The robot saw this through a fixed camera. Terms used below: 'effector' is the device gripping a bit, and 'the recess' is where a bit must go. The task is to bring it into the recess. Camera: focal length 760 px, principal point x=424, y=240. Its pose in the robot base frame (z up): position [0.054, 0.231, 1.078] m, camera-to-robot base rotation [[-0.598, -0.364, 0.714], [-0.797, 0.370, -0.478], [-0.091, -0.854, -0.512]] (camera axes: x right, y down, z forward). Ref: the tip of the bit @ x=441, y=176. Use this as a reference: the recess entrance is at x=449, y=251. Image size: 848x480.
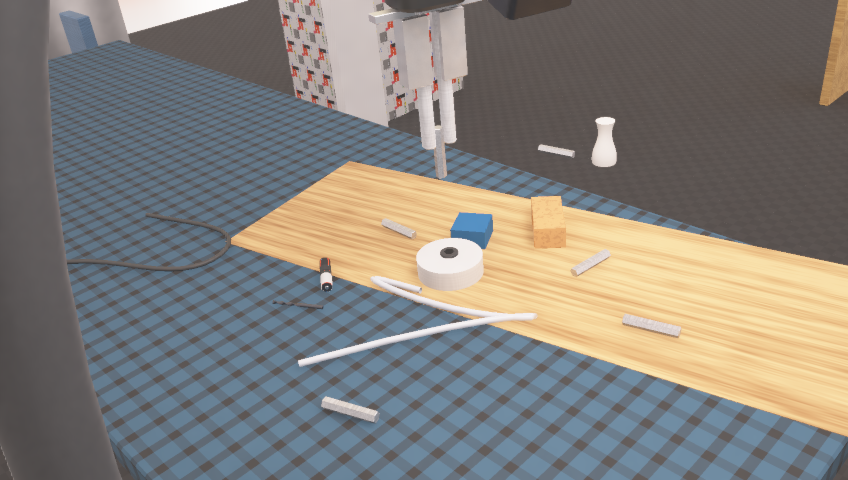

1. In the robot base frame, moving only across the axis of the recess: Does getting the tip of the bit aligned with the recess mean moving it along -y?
yes

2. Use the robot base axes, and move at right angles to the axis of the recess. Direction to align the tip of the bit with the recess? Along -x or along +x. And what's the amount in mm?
+x, 6.3 mm

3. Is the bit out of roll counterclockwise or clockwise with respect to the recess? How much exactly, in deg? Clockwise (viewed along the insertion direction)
Hard to tell from this view: somewhere between 21 degrees clockwise and 22 degrees counterclockwise. I'd look again from closer, or from another side.

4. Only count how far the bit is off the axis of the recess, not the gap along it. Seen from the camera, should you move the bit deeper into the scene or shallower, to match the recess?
Deeper

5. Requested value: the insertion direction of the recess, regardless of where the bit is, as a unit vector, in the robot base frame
[0.00, 0.00, -1.00]

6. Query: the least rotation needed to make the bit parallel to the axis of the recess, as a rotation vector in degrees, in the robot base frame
[0, 0, 0]

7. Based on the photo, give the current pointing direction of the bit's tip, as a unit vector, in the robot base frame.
[0.00, 0.00, -1.00]

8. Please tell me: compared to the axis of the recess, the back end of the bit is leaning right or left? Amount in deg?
0 degrees
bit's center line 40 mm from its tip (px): x=437, y=132
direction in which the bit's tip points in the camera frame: [0.09, 0.85, 0.51]
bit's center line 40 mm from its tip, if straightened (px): x=437, y=132
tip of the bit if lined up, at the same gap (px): x=442, y=171
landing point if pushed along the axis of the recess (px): x=448, y=256
